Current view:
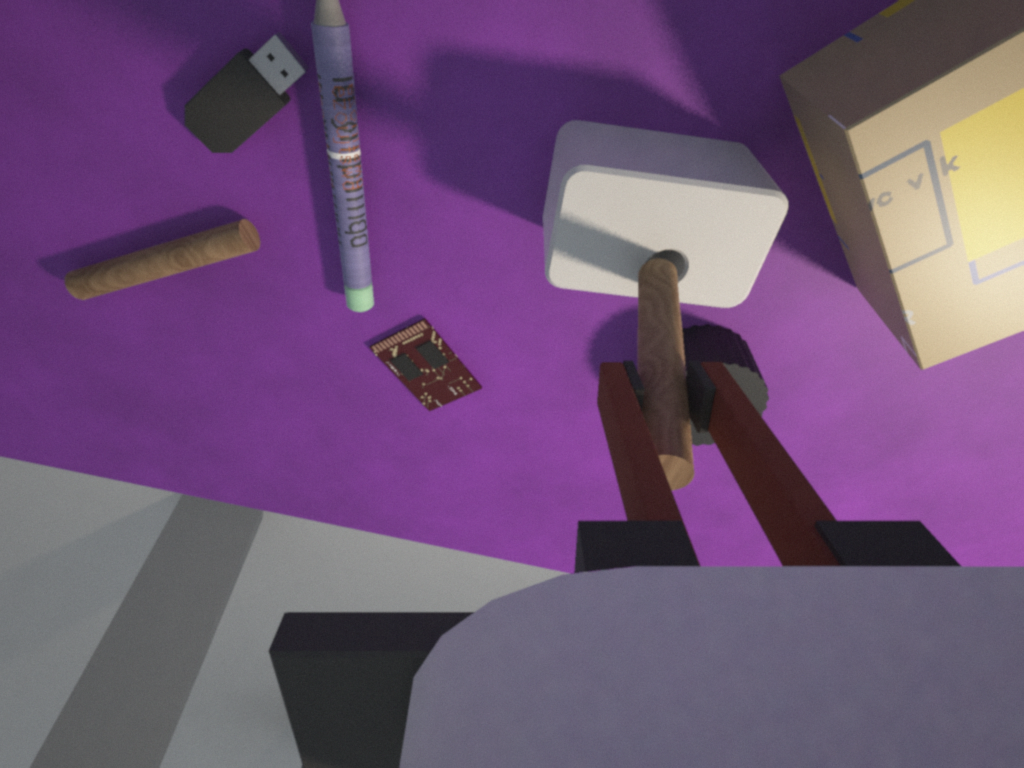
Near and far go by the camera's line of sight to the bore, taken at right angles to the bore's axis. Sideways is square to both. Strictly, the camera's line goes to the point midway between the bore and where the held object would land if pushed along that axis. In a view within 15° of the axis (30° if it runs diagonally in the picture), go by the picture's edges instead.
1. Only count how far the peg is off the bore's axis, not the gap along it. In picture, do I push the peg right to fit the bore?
Yes

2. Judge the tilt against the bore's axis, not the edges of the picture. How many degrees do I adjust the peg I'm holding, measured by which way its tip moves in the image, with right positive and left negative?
-8°
